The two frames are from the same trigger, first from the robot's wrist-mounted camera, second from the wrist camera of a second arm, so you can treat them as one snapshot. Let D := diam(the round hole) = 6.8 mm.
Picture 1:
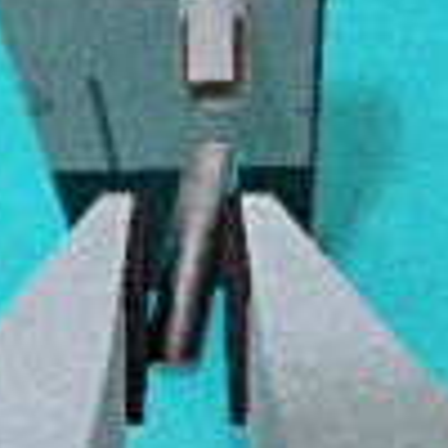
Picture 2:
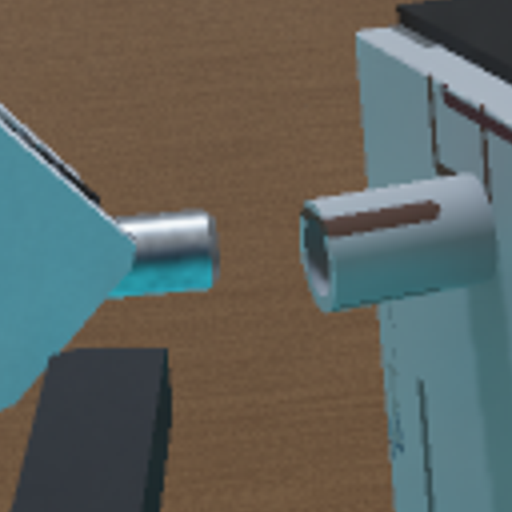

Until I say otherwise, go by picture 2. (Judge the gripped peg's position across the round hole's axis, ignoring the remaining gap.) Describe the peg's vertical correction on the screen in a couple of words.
Move it down
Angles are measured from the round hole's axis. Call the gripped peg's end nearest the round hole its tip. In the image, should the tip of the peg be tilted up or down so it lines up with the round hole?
up
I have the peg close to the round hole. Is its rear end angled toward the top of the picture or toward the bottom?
Top
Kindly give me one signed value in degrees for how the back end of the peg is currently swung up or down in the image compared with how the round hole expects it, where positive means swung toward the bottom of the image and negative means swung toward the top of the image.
-4.7°
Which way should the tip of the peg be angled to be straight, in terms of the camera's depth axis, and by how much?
Away from the camera, 9.6°
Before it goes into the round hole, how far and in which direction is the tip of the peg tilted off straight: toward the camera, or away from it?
9.6° toward the camera
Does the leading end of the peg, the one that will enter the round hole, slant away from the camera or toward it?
toward
